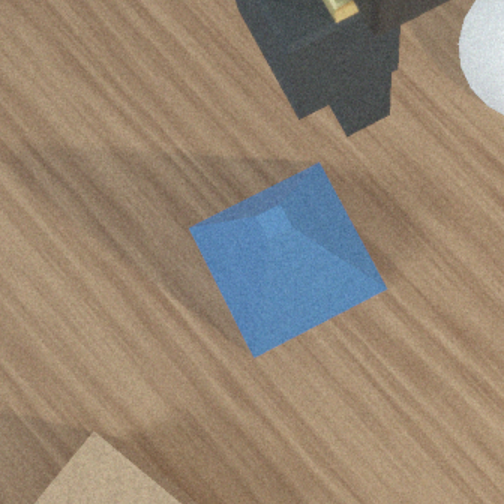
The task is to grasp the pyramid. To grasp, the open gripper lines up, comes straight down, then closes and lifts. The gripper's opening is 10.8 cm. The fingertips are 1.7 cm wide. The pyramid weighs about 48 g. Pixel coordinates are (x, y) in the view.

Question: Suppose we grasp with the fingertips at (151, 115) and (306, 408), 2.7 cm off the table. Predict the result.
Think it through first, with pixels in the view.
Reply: Way in: clear.
The fingers overlap it by 1.3 cm from their tips.
Width at the pads: 2.8 cm
Once gripped, the pads press on it about 20° from head-on.
Weight: about 48 g
Center of mass: (283, 248), 1.2 cm horizontally from the middle of where it's gripped
The pads can hold that.
Answer: It's held firmly, and lifts cleanly.
